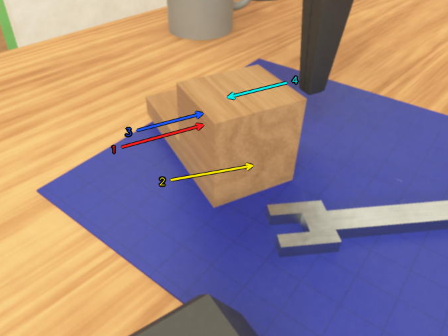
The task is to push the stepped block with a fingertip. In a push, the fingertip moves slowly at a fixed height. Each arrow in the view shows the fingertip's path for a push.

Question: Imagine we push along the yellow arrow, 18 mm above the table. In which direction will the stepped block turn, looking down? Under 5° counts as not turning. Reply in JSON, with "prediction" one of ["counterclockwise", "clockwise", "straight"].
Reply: {"prediction": "counterclockwise"}

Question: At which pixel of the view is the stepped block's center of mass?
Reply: [224, 128]

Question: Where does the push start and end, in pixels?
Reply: From [171, 179] to [252, 165]
